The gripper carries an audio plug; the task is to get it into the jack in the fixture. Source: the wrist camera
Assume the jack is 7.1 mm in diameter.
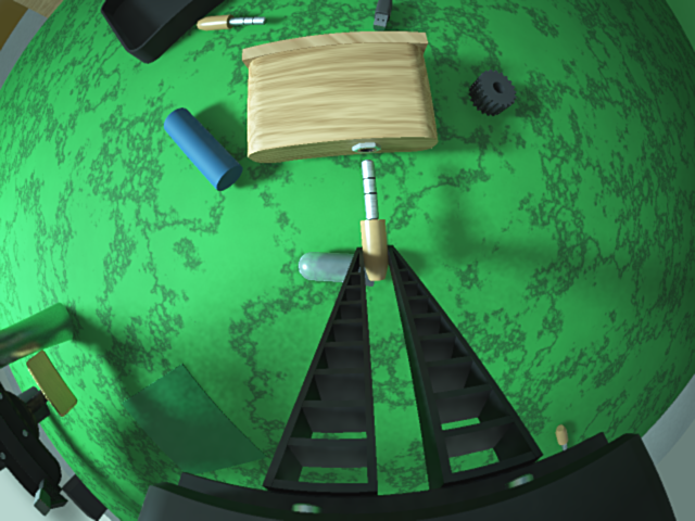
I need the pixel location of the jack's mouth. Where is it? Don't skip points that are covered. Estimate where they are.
(367,150)
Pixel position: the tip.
(367,160)
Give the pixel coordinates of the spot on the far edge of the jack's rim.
(367,151)
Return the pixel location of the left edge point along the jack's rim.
(360,150)
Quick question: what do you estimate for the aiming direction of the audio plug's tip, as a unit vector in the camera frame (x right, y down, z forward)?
[-0.08, -0.99, -0.11]
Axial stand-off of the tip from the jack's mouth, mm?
6.2 mm
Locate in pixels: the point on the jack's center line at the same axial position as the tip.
(368,161)
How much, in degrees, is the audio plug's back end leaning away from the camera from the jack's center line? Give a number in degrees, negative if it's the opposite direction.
-2
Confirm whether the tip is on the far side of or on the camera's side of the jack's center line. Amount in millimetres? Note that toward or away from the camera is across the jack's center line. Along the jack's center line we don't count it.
Can't tell exactly from this view: somewhere between 6.0 mm to the camera's side and 4.0 mm to the far side. A closer look or another angle would help.
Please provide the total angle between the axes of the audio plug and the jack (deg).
2°
